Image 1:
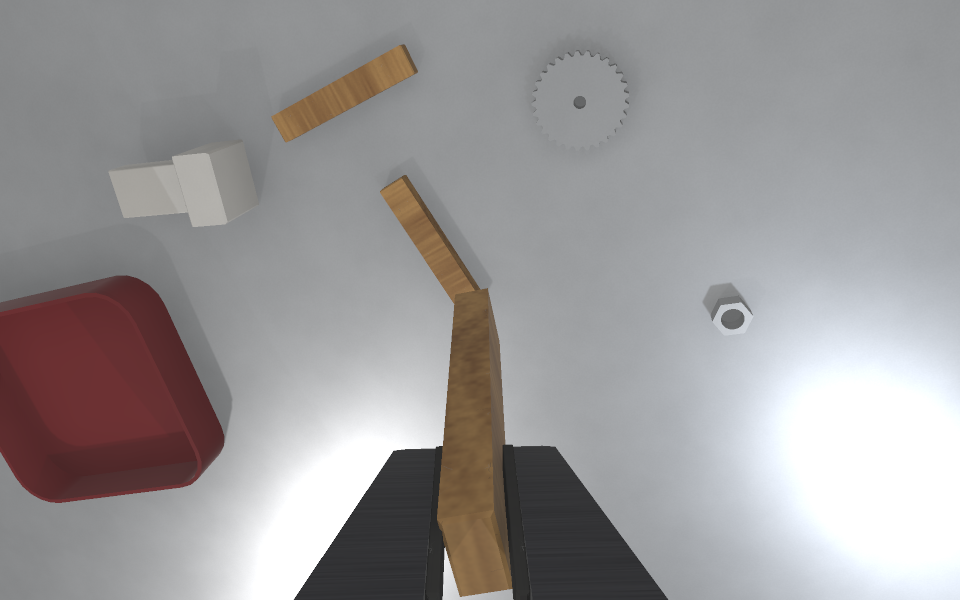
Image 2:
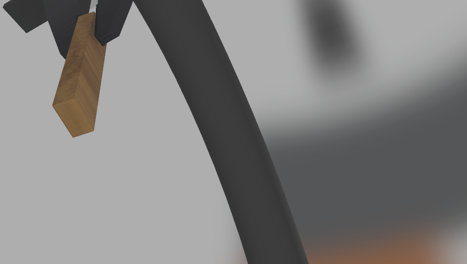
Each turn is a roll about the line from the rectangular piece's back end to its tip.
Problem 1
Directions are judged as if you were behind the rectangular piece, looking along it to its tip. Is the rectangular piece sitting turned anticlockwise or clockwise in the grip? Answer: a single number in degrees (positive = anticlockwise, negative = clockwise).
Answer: 11
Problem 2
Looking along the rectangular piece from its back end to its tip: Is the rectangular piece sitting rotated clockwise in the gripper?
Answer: no
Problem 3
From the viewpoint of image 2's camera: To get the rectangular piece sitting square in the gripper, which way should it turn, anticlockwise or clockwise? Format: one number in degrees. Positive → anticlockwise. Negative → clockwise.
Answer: 11
